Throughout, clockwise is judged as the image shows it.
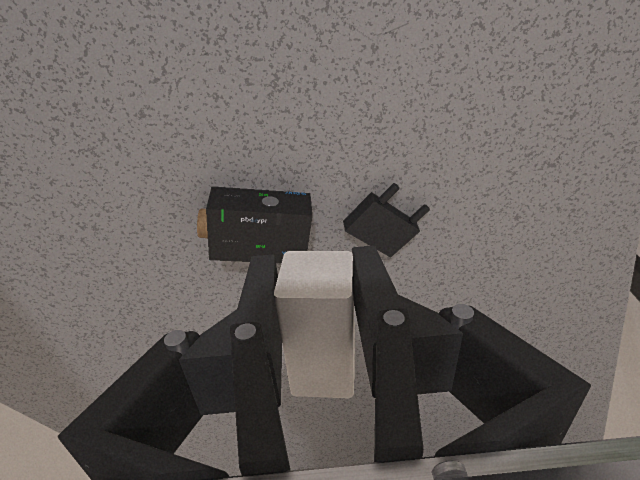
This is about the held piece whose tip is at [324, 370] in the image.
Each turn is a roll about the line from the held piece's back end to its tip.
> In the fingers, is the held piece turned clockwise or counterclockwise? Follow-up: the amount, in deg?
clockwise, 9 deg
